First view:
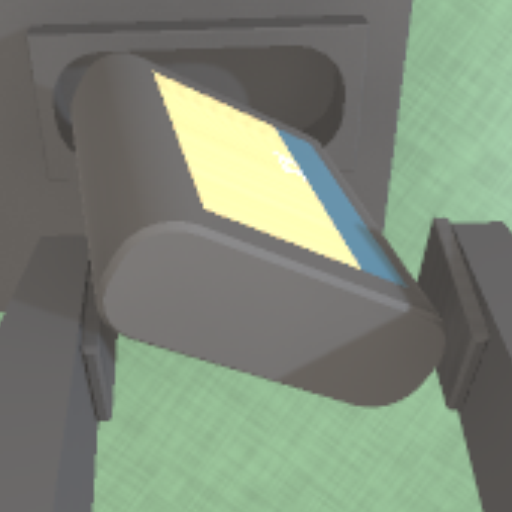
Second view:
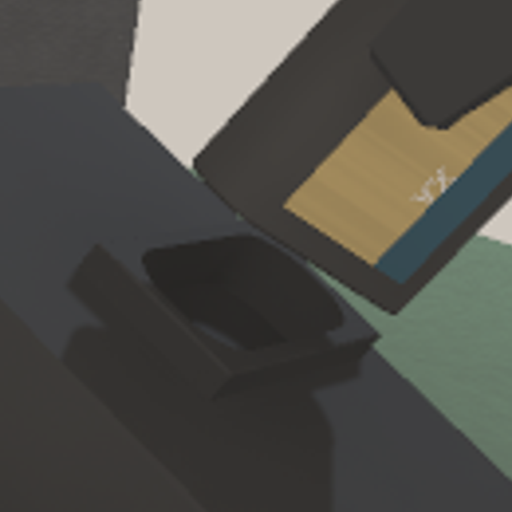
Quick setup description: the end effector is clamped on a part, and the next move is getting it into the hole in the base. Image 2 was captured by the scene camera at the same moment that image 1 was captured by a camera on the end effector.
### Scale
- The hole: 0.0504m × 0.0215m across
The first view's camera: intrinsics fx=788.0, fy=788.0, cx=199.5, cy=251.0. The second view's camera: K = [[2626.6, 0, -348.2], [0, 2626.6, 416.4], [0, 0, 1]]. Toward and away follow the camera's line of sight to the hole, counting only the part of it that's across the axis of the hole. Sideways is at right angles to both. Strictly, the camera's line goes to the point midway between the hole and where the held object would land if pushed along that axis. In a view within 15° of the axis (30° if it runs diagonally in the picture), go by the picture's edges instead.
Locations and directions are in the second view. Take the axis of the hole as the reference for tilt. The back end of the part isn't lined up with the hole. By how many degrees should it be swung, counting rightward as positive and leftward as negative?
-3°

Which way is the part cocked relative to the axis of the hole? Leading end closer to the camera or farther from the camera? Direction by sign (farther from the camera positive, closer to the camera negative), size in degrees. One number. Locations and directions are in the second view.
-10

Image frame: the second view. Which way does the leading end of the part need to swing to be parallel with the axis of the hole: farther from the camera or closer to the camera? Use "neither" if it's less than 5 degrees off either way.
farther

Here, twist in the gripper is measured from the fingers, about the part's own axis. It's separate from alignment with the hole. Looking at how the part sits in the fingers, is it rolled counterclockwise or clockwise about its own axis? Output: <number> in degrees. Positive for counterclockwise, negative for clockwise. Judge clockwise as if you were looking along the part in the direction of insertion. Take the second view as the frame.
-31

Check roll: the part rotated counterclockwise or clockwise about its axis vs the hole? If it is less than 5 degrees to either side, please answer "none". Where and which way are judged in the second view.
clockwise

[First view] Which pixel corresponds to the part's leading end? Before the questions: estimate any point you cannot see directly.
(204, 138)

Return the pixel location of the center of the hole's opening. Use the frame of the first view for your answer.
(199, 108)

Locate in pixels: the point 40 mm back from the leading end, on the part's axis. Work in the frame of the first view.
(267, 282)

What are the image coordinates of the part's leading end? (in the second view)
(294, 241)

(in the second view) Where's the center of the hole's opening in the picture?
(246, 289)

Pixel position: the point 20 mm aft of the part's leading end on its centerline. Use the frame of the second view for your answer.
(389, 140)

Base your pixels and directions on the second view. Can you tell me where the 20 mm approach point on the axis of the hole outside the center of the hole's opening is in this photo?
(331, 190)

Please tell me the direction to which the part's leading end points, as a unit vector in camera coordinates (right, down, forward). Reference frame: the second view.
[-0.61, 0.71, 0.35]

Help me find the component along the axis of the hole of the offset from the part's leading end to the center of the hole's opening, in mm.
10.4 mm

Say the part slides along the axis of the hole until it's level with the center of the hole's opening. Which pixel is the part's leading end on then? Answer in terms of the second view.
(250, 291)

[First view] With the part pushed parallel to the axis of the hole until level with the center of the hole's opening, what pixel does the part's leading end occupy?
(203, 111)

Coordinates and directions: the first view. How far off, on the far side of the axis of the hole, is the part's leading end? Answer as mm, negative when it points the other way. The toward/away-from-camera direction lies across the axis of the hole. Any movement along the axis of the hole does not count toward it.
0.5
